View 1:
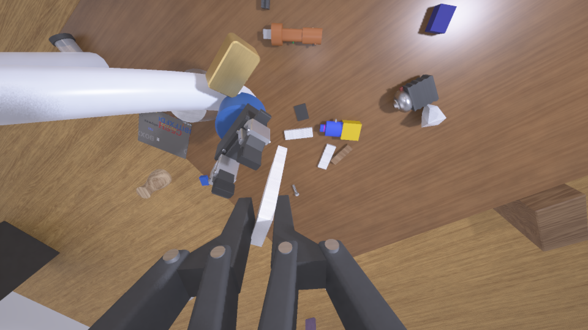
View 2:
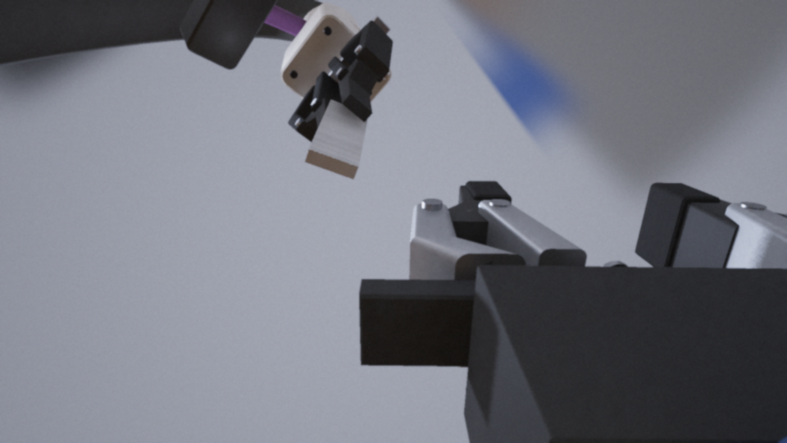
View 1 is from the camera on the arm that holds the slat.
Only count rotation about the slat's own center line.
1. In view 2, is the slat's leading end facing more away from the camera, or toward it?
Toward

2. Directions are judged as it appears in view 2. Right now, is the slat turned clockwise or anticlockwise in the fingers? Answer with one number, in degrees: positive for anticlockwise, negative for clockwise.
21

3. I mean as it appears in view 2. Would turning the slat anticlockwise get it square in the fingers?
No

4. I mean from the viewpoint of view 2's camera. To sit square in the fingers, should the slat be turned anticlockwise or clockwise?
Clockwise
